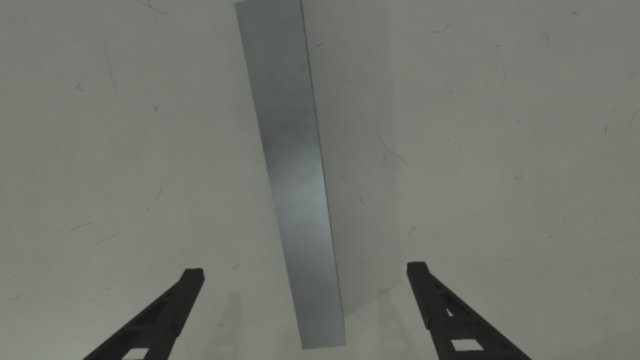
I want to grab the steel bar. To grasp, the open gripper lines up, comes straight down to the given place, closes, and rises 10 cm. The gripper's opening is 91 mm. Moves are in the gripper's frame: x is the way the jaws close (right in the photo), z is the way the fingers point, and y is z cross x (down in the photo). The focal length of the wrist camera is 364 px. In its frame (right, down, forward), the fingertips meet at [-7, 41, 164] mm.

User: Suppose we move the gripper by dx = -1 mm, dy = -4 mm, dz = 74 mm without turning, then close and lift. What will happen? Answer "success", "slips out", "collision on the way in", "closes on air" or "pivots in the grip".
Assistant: success

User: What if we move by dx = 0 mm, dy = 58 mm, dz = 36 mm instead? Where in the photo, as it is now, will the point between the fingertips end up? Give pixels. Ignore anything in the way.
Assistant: [312, 314]
